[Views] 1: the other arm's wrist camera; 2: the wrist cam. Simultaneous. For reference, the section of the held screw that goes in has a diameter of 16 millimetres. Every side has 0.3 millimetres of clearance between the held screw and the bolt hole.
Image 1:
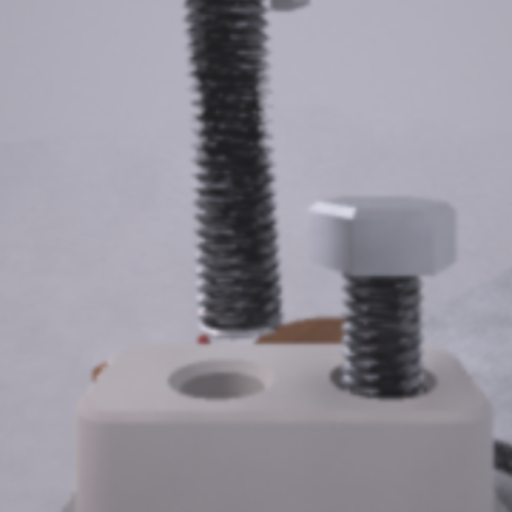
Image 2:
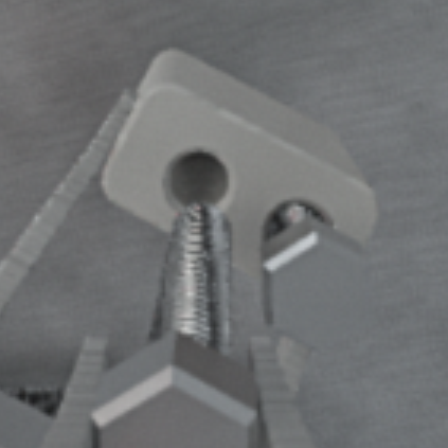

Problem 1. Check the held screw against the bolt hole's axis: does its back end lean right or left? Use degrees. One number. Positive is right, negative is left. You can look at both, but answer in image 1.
-3
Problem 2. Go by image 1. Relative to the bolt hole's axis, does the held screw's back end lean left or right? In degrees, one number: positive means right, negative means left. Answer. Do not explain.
-3
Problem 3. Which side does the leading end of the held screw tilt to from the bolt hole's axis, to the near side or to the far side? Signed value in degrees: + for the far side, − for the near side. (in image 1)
+1
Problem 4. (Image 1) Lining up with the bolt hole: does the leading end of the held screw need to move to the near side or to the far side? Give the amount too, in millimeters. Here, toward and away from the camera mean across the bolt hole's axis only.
7.4 mm to the far side
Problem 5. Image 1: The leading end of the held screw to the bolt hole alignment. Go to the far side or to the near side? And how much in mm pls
7.4 mm to the far side
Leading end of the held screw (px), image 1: [241, 325]
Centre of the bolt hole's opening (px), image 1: [222, 377]
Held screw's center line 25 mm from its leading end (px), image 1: [234, 189]
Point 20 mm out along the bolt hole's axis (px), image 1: [222, 273]
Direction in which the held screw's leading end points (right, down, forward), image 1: [0.05, 1.00, 0.00]
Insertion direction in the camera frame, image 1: [0.00, 1.00, -0.02]
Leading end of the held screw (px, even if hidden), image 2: [201, 230]
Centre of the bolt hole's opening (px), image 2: [199, 183]
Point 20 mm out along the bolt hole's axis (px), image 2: [199, 211]
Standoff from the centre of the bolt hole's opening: 12.1 mm
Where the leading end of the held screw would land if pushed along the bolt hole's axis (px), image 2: [201, 213]
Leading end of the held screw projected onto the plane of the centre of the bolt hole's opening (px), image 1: [241, 392]
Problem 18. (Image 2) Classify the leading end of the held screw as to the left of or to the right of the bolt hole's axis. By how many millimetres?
0.3 mm right
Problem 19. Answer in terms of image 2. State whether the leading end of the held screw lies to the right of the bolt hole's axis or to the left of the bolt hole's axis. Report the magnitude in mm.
0.3 mm right
